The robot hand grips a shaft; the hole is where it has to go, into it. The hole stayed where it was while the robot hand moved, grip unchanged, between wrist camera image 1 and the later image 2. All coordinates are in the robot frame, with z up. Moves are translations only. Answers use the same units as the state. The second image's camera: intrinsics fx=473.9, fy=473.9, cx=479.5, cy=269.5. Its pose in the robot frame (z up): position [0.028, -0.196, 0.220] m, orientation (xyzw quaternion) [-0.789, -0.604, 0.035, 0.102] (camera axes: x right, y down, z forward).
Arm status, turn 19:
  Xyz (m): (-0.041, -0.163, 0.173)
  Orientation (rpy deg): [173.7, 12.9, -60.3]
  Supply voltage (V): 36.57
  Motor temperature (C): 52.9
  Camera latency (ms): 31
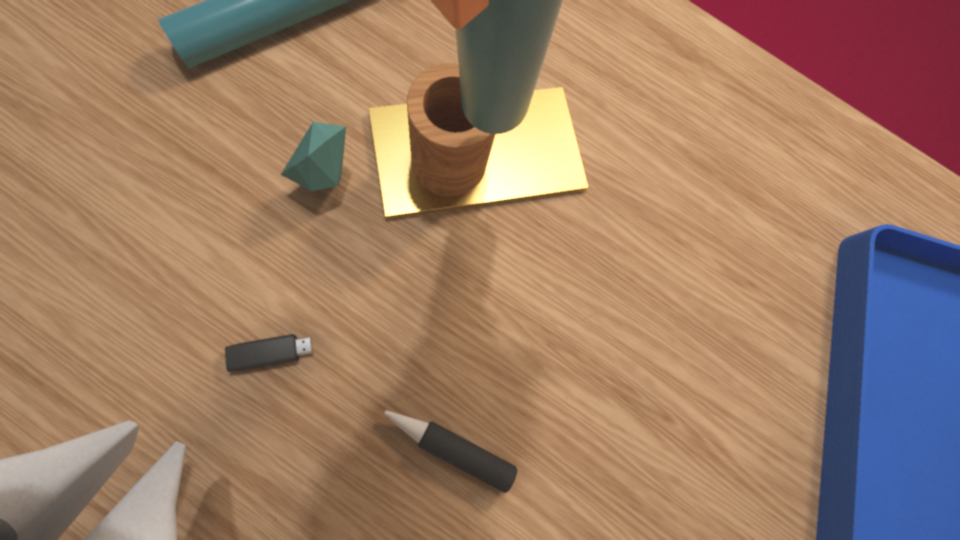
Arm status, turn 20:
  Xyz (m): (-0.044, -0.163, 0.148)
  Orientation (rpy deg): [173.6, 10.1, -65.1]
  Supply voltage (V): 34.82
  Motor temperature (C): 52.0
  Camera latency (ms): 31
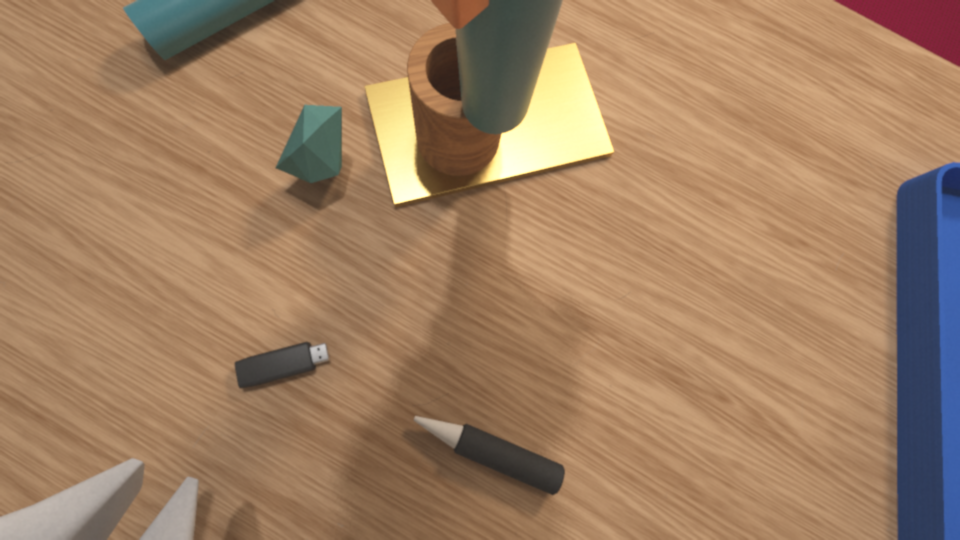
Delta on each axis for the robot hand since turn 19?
(-0.003, 0.000, -0.025)
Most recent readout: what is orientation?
[173.6, 10.1, -65.1]
